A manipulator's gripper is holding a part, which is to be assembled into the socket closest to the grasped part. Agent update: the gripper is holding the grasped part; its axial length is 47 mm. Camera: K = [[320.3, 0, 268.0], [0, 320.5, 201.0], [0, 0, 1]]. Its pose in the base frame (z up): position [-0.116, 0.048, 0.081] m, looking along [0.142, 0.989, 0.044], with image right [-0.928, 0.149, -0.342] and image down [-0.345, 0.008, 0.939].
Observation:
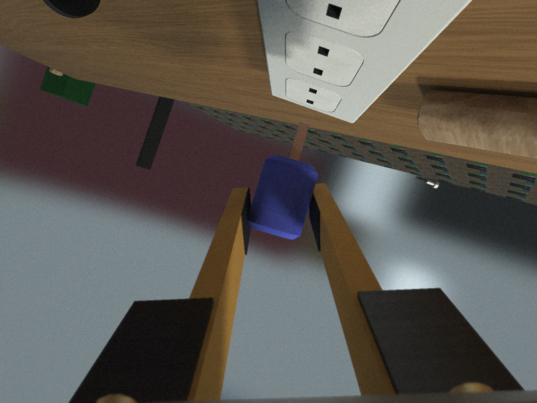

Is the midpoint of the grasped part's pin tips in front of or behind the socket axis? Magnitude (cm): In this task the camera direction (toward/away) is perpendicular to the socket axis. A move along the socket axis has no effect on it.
0.07 cm behind
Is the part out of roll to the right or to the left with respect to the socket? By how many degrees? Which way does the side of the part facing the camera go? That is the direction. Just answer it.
1.3° right
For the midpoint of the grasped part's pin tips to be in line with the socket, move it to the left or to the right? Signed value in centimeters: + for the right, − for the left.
-0.26
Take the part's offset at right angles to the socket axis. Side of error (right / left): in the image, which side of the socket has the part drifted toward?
Right
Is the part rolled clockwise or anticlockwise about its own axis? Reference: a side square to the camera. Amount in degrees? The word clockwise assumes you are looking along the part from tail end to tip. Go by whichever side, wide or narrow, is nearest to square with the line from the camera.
1.0° clockwise
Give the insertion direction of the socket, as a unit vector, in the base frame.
[0.00, 0.00, -1.00]
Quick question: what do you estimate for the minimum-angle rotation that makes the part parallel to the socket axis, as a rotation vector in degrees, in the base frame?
[-3, 4, 0]
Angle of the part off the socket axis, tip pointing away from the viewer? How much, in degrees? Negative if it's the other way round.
+3.7
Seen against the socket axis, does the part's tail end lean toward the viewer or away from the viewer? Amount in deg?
3.7° toward
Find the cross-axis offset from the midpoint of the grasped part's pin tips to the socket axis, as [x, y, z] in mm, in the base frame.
[2.4, -1.1, 0.0]
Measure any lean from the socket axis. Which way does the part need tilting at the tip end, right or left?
Right
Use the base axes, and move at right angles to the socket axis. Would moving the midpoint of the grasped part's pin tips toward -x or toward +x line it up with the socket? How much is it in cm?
0.24 cm +x
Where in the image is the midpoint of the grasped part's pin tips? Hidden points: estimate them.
(301, 130)
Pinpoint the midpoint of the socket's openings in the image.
(320, 62)
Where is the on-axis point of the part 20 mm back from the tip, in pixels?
(289, 173)
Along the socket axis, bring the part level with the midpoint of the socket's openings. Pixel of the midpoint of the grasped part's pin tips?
(325, 65)
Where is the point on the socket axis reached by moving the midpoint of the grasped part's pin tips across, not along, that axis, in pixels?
(296, 128)
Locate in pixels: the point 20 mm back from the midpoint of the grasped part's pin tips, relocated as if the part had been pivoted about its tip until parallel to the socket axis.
(286, 172)
